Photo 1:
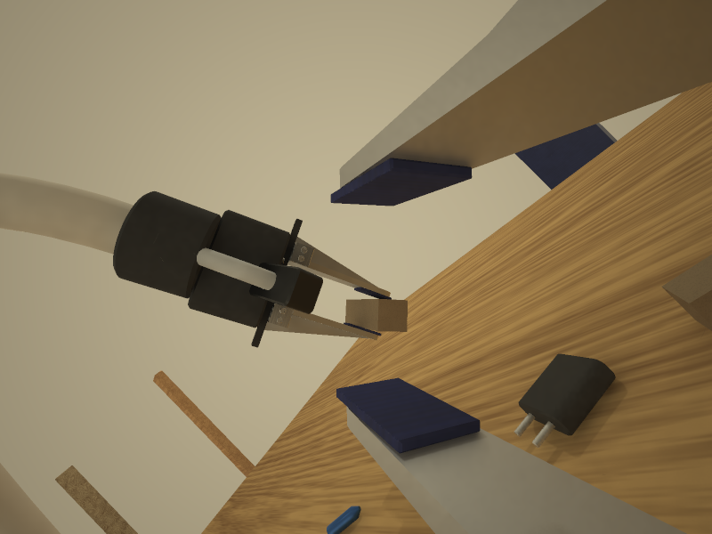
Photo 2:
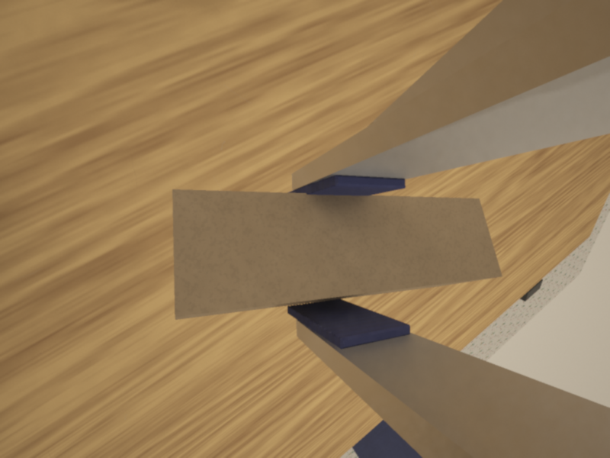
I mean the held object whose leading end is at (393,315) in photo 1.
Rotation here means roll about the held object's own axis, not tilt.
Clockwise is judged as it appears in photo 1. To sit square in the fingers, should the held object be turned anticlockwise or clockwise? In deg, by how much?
15.5 degrees clockwise

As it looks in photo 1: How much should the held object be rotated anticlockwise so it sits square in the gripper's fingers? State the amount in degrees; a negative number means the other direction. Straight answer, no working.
-15.5

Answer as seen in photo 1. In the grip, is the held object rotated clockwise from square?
no

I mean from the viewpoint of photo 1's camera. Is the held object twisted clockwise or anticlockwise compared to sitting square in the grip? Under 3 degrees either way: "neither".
anticlockwise
